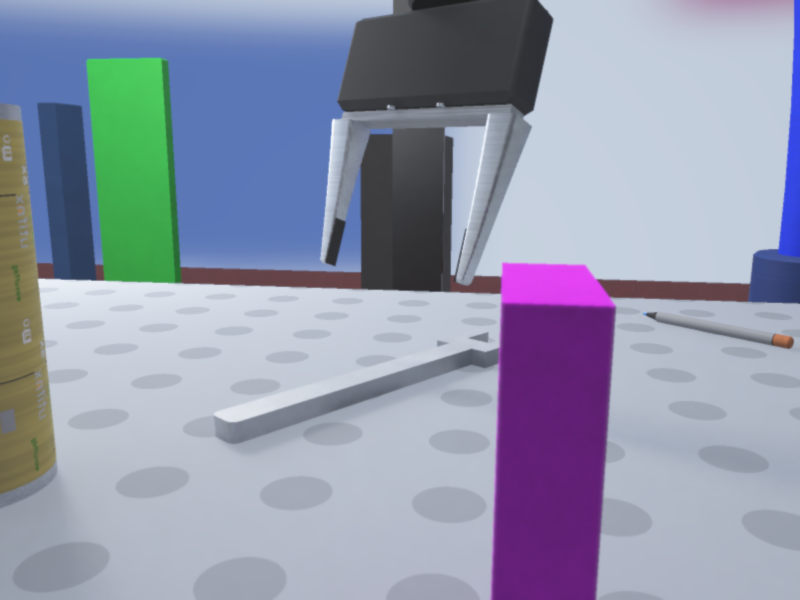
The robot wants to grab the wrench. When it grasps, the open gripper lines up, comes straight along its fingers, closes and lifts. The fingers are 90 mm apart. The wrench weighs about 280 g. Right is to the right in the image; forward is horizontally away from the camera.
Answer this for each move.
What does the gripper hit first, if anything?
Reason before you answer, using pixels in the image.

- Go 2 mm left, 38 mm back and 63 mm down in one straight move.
Path of the gripper's tip: (389, 273) to (383, 408)
Height above the table: 55 mm to -8 mm
After 63 mm, a finger hits the table at (327, 371).
Answer: The table
